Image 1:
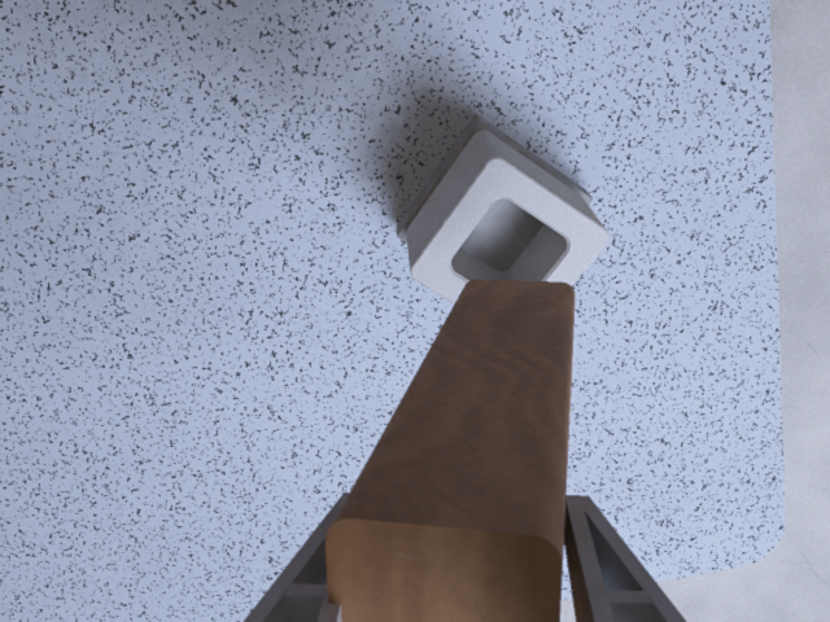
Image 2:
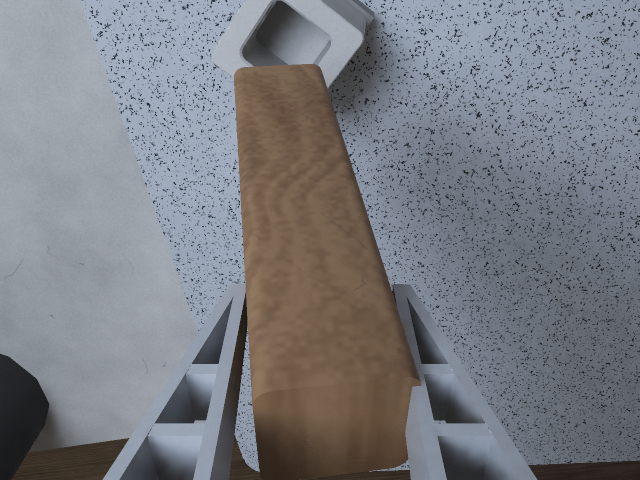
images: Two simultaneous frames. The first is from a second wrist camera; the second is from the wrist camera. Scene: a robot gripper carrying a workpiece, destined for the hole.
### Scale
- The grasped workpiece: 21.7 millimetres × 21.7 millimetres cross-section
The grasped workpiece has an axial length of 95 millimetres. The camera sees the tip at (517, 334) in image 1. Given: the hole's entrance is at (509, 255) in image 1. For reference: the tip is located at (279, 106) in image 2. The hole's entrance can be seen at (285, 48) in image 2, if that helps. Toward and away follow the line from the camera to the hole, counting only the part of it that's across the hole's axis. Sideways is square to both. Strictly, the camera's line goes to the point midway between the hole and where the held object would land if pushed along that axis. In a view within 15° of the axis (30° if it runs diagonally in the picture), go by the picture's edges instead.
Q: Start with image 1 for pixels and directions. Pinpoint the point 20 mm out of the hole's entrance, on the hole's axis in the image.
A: (521, 286)

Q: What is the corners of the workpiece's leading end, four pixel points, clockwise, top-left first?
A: (462, 278), (576, 282), (571, 389), (462, 383)

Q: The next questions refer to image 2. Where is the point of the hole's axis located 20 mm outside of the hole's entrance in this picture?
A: (275, 65)

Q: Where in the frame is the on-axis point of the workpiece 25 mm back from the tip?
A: (288, 158)

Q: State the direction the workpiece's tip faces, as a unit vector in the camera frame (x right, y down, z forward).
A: [-0.13, -0.63, 0.76]

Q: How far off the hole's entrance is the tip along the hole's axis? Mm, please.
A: 49.5 mm

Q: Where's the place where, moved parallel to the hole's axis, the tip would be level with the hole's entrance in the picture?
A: (303, 56)

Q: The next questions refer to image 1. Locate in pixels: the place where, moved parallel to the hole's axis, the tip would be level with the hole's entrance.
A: (487, 247)

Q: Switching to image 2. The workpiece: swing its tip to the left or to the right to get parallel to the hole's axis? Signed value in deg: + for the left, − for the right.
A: -16

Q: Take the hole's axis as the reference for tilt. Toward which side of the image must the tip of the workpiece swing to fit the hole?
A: Right

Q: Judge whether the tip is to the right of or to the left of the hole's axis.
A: Right

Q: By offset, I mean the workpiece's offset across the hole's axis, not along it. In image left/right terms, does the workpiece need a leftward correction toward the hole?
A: Yes

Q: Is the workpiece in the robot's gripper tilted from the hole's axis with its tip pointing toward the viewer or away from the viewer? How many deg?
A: 1 deg toward

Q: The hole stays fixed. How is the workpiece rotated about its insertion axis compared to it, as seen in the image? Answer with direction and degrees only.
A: counterclockwise 36 degrees

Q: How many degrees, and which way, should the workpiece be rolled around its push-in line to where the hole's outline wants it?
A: 36° clockwise.

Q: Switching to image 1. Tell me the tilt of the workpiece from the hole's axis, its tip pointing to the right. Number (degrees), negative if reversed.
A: 9

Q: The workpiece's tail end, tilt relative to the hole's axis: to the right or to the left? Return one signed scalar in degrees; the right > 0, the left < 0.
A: -9

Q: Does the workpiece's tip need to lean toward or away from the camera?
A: It needs to lean toward the camera.

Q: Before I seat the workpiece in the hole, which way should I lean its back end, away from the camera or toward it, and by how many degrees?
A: Away from the camera, by 13 degrees.
